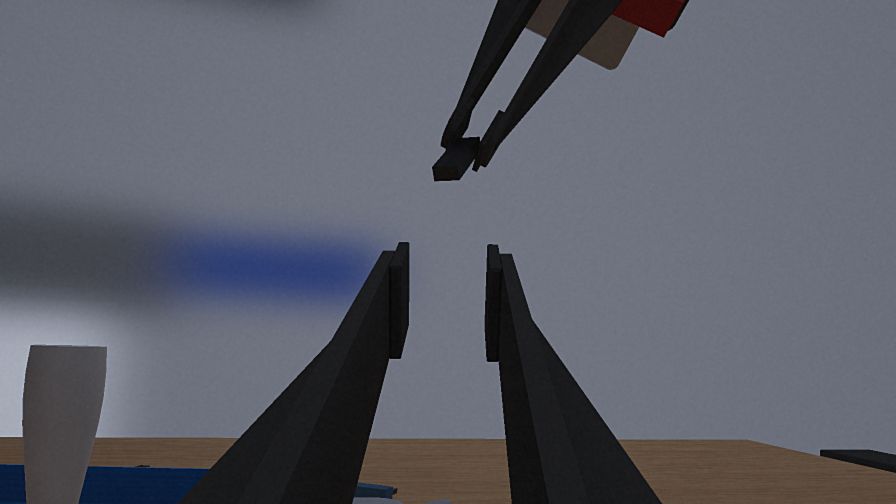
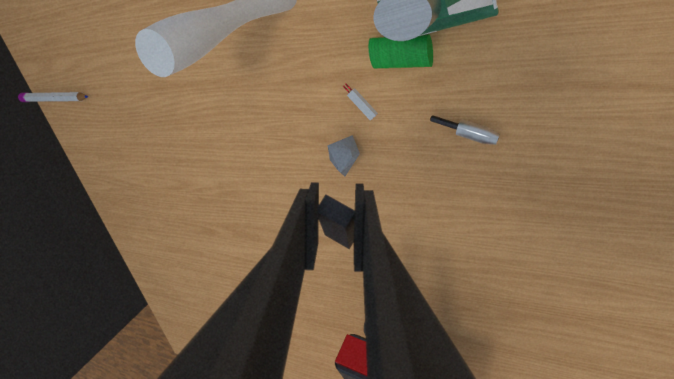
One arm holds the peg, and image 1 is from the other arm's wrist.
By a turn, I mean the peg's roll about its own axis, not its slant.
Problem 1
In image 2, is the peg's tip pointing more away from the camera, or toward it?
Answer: Away

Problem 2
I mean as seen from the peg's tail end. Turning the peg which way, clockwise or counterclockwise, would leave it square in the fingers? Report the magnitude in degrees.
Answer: Counterclockwise, 29°

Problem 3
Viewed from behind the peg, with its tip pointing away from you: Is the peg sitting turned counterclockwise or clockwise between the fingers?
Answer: Clockwise

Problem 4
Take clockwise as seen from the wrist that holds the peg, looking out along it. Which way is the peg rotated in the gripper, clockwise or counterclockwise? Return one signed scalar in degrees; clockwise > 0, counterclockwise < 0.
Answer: 29
